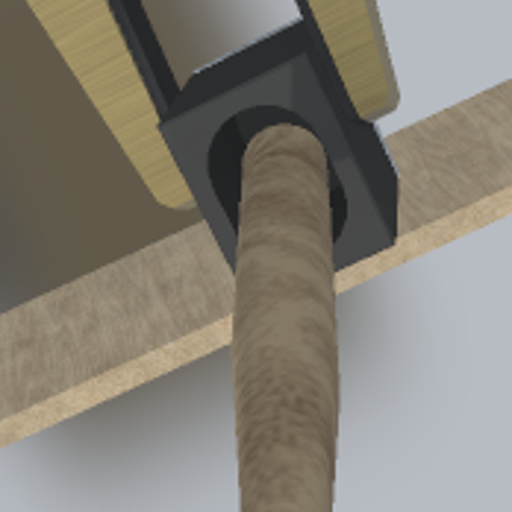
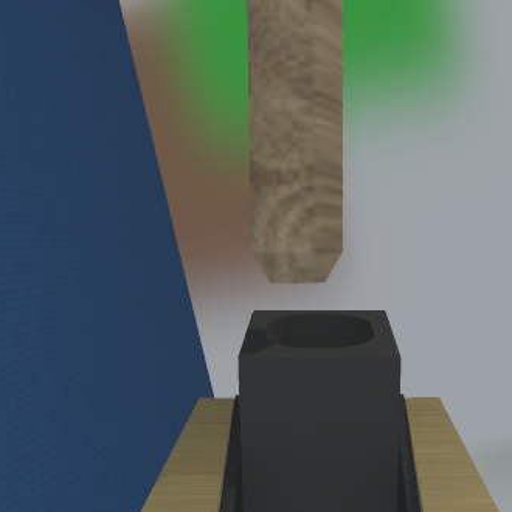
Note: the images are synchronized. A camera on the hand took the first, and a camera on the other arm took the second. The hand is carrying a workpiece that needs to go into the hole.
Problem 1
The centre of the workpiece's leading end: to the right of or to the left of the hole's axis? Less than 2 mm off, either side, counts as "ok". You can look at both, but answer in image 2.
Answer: left

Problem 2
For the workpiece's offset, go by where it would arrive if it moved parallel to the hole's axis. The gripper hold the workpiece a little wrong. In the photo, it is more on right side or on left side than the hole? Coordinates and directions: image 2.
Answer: Left side
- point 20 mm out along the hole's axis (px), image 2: [318, 180]

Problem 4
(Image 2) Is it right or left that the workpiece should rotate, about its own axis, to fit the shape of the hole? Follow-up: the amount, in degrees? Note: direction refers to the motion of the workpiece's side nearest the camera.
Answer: 21.7° right
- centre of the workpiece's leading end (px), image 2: [298, 282]
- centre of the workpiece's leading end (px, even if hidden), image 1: [287, 176]

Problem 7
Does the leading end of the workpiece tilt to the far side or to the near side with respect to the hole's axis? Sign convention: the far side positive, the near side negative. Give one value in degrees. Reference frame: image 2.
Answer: -8.8

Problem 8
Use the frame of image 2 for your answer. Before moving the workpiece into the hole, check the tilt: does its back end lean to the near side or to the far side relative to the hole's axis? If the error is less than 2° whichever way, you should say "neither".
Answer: far side
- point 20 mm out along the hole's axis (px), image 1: [264, 228]
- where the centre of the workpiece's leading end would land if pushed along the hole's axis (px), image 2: [298, 333]
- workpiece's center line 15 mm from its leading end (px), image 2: [297, 166]
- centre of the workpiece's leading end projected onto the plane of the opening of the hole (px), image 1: [290, 163]
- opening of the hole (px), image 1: [277, 186]
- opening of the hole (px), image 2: [319, 329]
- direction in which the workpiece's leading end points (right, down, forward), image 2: [0.00, 0.98, 0.18]

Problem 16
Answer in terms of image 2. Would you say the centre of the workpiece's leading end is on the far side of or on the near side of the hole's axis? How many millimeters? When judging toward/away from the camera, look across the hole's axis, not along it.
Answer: 1.9 mm to the near side

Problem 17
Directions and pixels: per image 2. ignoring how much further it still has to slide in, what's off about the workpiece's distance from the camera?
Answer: it's too close

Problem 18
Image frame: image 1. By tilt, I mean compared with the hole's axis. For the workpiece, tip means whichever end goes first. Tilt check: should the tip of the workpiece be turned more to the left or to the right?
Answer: right

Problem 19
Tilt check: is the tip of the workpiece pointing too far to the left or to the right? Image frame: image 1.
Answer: left
